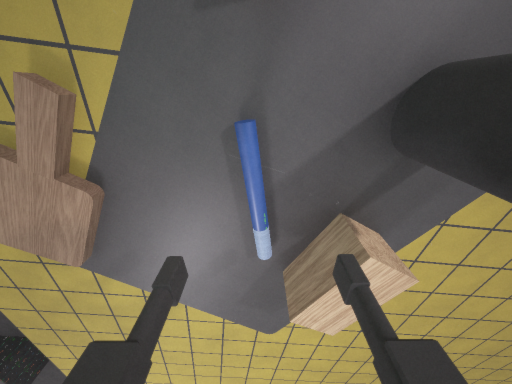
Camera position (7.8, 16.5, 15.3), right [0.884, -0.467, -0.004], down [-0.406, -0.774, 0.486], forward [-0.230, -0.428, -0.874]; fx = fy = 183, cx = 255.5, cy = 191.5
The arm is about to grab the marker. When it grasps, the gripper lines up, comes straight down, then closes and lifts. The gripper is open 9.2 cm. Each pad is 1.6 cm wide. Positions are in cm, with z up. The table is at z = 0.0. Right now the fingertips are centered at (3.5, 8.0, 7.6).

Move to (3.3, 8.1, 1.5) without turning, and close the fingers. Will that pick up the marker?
No.

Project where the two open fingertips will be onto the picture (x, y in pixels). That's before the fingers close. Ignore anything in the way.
(205, 209) and (306, 208)

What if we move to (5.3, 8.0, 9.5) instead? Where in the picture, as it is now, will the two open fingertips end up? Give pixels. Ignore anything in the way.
(200, 287) and (382, 286)

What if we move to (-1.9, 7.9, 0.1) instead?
(169, 222) and (257, 221)
